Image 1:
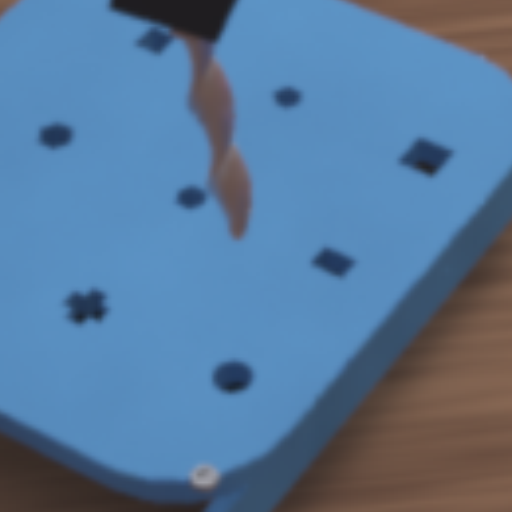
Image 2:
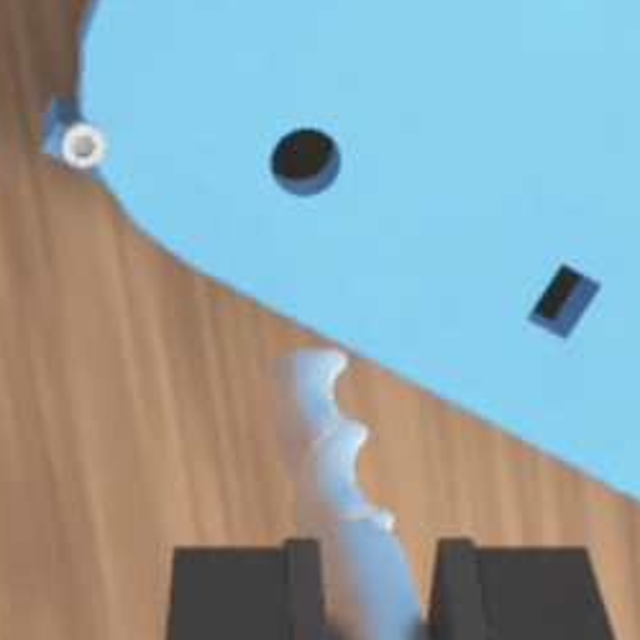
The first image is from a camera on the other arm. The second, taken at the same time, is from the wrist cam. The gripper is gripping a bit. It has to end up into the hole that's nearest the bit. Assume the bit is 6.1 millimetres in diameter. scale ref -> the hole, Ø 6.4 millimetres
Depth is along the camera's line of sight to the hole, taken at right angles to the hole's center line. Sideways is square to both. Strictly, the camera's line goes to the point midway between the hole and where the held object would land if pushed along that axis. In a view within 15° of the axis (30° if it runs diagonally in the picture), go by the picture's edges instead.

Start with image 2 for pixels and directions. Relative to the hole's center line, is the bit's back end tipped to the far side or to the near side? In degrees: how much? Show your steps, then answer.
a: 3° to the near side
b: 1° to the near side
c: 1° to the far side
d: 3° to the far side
If it were straight, the bit would be seen about 22° from end-on
It's seen about 19° from end-on
Its back end leans 22 - 19 = 3° to the near side, so its leading end points to the far side
So: a
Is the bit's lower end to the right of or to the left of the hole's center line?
left
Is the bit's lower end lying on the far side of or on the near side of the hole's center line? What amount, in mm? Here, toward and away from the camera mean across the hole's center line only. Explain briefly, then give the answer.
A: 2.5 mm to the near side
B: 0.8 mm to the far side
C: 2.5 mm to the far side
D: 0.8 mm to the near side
Image 2: leading end at (305, 367), hole at (305, 162)
Image 1: leading end at (236, 223), hole at (232, 376)
Let g be the gap along the axis, d the offset away from image 2's camera, and s the offset to the right in image 2
s ≈ -6.5 mm
In image 2 it looks 13.5 mm out along the axis: 0.3 g + 0.95 d + 0.05 s = 13.5
In image 1 it looks 20.4 mm out along the axis: 0.65 g + 0.15 d + 0.74 s = 20.4
Solving: g = 38.2 mm, d = 2.5 mm
So: C
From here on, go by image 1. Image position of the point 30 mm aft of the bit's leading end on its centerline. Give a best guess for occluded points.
(201, 61)
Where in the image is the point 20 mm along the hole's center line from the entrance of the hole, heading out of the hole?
(219, 287)
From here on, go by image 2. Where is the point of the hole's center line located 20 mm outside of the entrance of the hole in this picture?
(338, 229)
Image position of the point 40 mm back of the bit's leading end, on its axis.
(359, 594)
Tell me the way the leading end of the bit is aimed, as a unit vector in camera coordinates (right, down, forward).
[0.00, -0.28, 0.96]
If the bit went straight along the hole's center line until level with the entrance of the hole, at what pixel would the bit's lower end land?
(248, 215)
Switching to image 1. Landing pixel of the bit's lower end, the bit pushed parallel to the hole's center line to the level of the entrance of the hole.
(261, 403)
